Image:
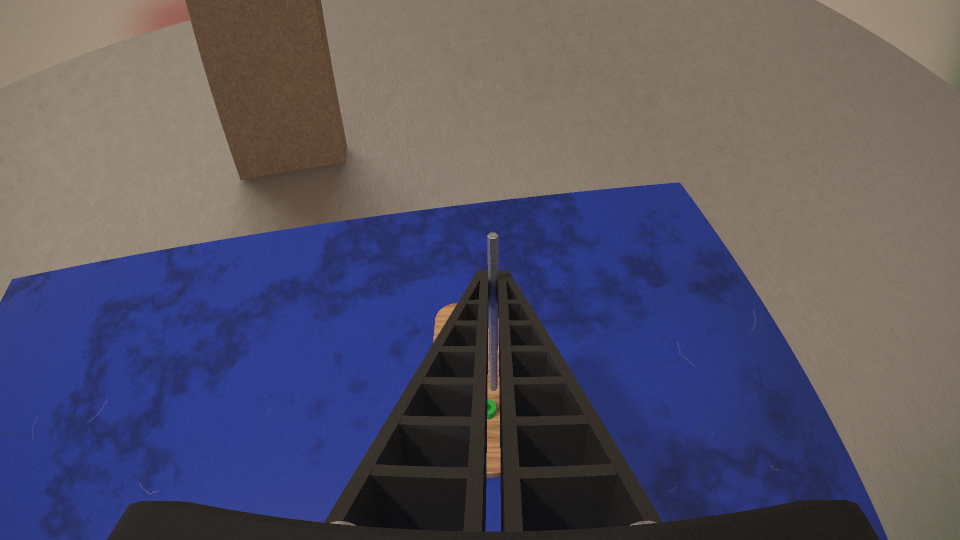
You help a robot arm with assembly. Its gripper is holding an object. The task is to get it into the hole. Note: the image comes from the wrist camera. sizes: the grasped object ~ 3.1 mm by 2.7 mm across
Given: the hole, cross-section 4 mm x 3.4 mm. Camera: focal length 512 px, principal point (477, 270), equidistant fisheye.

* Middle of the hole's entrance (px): (487, 406)
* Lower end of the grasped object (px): (493, 388)
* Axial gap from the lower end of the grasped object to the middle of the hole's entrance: 14.4 mm
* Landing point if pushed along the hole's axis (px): (493, 405)
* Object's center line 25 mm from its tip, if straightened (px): (493, 352)
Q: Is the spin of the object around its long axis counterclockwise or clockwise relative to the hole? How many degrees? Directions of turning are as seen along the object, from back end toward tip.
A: Can't tell exactly from this view: probably between 5 degrees clockwise and 32 degrees counterclockwise. A closer look or another angle would help.
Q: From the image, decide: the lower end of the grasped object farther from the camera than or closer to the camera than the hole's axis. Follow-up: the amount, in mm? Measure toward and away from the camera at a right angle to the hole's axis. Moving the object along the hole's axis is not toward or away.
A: 0.4 mm farther
